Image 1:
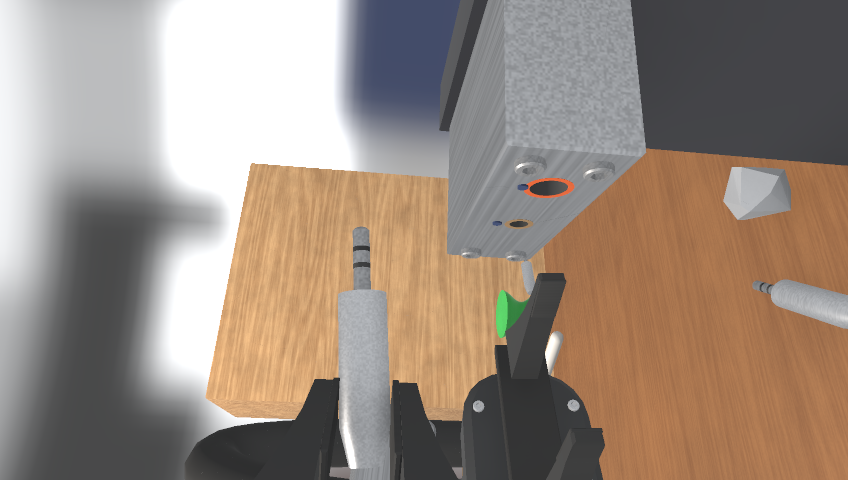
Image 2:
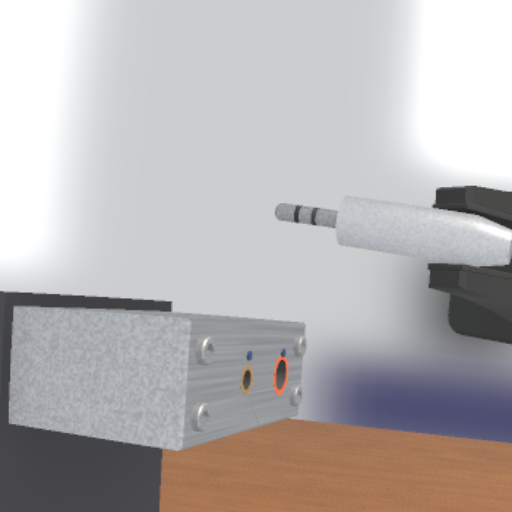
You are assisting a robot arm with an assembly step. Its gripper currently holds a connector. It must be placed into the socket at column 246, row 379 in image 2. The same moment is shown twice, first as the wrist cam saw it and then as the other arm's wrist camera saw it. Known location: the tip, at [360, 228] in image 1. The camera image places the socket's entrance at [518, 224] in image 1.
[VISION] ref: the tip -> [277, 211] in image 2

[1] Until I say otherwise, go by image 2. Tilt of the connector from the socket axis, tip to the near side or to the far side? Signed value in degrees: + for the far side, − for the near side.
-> 1
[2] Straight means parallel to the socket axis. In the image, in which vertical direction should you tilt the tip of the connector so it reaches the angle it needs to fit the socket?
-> Down
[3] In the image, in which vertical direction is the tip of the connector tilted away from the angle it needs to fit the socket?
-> Up
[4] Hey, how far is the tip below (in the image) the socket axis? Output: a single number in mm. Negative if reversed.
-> -34
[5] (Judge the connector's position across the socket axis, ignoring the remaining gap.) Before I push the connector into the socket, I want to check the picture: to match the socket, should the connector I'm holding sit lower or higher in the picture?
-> lower
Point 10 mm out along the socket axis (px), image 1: [519, 268]
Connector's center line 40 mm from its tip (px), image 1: [365, 429]
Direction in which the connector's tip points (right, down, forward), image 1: [-0.05, -0.96, 0.28]
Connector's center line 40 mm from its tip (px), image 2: [477, 241]
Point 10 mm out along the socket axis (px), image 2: [293, 385]
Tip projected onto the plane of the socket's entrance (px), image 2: [260, 210]
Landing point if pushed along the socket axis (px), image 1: [362, 212]
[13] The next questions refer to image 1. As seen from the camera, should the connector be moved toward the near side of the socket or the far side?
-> far
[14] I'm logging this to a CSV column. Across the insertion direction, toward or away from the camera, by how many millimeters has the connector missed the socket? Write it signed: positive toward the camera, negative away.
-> 5
